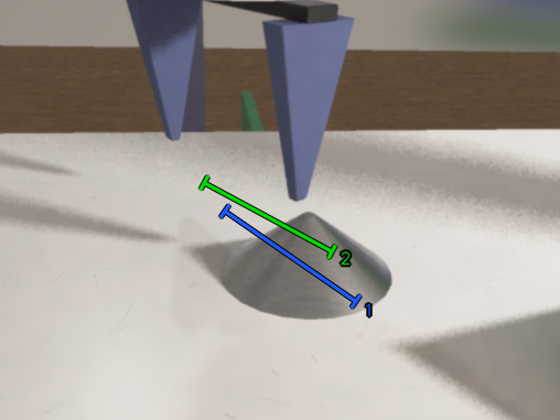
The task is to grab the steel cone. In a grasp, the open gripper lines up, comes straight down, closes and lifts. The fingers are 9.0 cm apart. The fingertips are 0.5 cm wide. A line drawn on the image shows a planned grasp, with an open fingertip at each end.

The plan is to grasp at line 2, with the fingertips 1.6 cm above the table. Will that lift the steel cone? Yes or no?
No
